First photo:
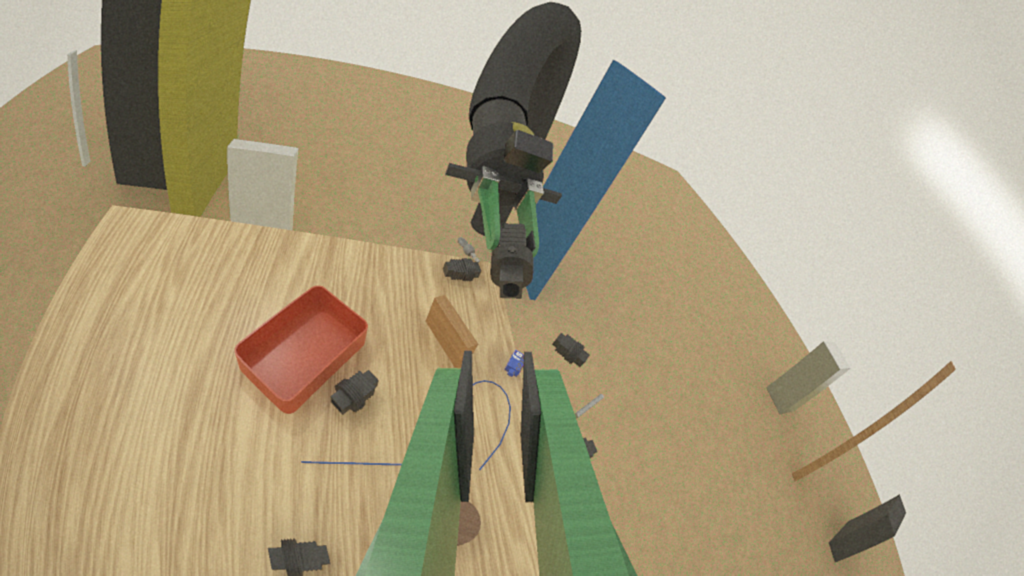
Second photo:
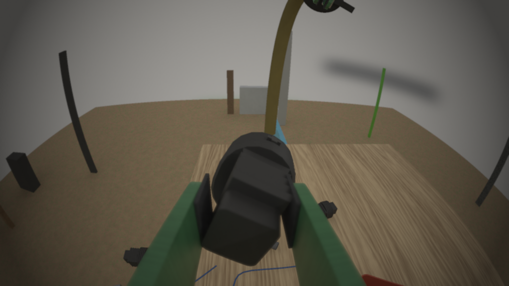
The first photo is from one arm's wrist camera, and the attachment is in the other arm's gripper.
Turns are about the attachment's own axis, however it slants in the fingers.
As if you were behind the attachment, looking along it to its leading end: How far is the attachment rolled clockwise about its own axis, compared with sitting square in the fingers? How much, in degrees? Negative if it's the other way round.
23
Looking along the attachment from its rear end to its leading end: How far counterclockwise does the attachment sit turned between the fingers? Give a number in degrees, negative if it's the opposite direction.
-23
